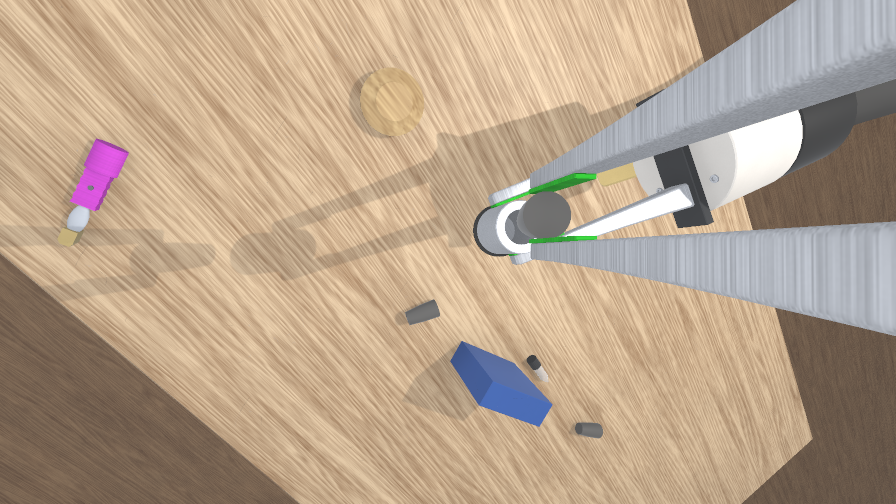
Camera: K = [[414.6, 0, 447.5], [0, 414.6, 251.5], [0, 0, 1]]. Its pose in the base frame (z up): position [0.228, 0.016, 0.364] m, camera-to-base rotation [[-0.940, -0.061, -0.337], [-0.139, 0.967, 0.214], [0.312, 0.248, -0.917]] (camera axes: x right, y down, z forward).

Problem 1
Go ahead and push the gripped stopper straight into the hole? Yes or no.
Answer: No. Swing the gripped stopper's back end 14° farther from the camera, pivoting on its leading end. Shift the gripped stopper 2 mm down in the image and 5 mm farther from the camera. Then slide it straight in.

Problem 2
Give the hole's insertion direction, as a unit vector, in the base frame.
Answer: [-0.12, 0.24, -0.96]

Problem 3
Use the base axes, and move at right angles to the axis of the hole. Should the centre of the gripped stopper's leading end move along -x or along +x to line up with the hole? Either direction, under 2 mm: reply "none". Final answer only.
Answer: -x

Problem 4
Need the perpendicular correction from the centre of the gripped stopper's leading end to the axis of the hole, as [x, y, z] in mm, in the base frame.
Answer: [-5.1, 0.7, 0.8]
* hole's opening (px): (521, 227)
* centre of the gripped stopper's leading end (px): (531, 220)
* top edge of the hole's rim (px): (518, 209)
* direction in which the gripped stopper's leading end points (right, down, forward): [0.01, -0.01, 1.00]
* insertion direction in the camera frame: [-0.23, 0.01, 0.97]
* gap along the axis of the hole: 23 mm
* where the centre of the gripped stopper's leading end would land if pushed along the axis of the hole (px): (511, 224)
